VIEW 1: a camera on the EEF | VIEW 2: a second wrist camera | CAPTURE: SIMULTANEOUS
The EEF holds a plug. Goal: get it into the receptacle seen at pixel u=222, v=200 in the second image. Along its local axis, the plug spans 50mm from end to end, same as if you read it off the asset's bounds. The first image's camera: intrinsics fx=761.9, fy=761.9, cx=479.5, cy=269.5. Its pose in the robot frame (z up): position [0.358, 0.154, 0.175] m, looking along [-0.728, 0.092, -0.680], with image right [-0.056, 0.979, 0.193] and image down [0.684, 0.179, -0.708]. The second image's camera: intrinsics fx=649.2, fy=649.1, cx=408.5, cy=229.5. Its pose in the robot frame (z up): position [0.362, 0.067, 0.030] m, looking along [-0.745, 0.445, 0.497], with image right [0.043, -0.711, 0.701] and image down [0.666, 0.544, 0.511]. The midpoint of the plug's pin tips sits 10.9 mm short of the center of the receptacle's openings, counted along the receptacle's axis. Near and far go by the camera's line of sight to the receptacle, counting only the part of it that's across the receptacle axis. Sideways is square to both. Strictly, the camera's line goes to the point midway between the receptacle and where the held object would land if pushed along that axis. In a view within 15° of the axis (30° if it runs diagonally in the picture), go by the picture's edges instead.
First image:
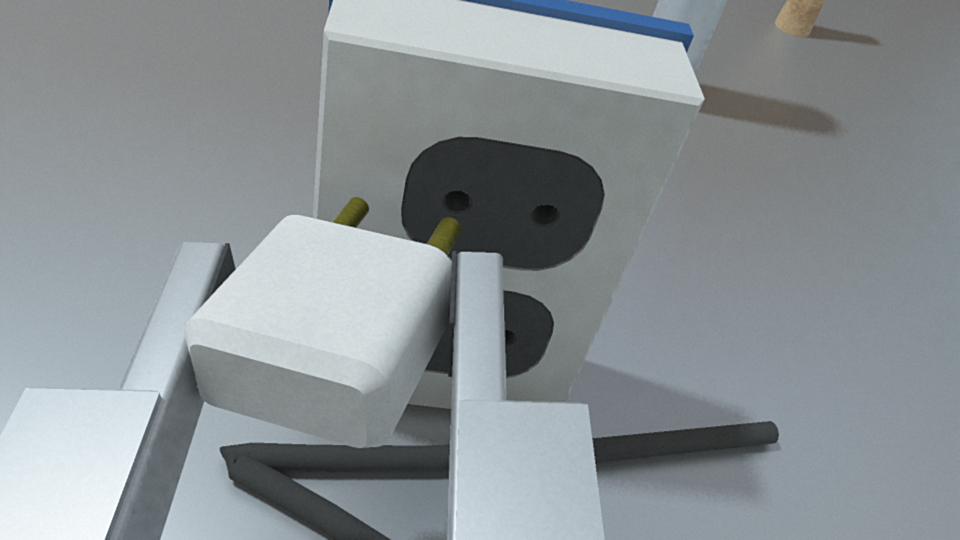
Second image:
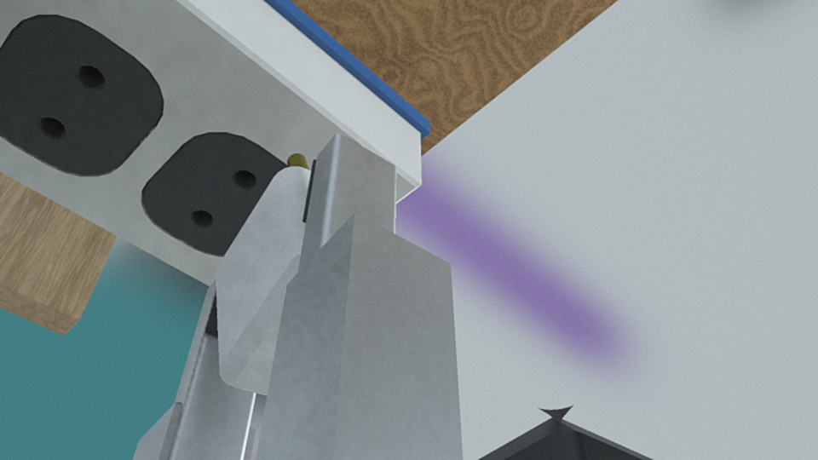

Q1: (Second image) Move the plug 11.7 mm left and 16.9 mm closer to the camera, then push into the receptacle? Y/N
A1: No. That move goes the wrong way. Swing the plug's tail end 11° left and 15° farther from the camera, pivoting on its tip. Turn it 8° clockwise, as seen from its tail end. Move the plug 11.7 mm left and 16.9 mm farther from the camera. Then guide it straight in.
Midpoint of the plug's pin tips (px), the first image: [405, 215]
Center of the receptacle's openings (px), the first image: [501, 209]
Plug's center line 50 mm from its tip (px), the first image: [279, 394]
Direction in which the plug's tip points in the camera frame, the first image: [0.29, -0.57, 0.77]
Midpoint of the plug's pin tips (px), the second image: [275, 193]
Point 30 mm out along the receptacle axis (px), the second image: [195, 289]
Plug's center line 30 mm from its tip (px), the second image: [290, 269]
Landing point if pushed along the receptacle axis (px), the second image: [282, 164]
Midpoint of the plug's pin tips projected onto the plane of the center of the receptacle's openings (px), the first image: [408, 181]
